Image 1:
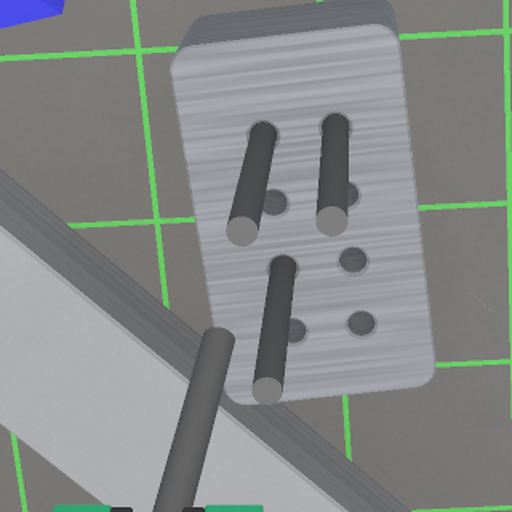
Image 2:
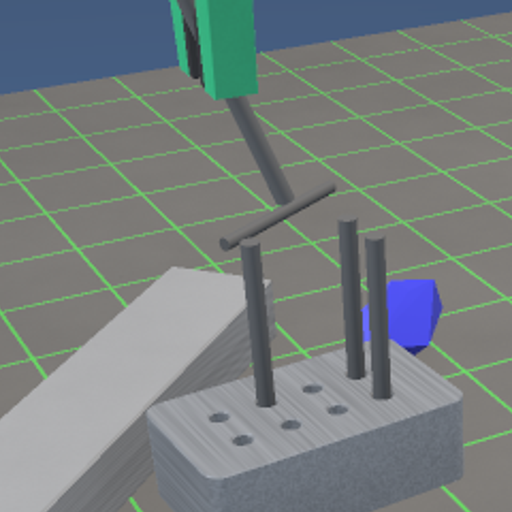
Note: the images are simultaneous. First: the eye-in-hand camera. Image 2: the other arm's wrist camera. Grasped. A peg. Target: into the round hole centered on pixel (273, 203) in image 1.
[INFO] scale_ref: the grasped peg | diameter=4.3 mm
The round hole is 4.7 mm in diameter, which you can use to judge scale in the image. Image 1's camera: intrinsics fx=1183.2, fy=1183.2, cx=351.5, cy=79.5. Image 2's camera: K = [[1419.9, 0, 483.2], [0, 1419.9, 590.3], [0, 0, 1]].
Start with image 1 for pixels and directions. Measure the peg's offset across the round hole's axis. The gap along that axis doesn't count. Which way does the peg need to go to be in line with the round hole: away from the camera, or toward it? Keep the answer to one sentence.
It needs to go toward the camera.
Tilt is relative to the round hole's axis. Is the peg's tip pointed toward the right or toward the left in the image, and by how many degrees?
Toward the right, 3°
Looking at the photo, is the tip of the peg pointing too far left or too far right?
It's pointing too far right.
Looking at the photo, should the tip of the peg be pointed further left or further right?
It should be pointed further left.
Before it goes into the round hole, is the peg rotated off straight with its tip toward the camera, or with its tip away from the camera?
It's rotated with its tip toward the camera.
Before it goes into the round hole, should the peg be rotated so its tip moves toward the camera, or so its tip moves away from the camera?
It should be rotated so its tip moves away from the camera.
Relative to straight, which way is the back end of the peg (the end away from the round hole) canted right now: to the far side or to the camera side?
Far side
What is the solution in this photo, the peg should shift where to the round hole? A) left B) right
B
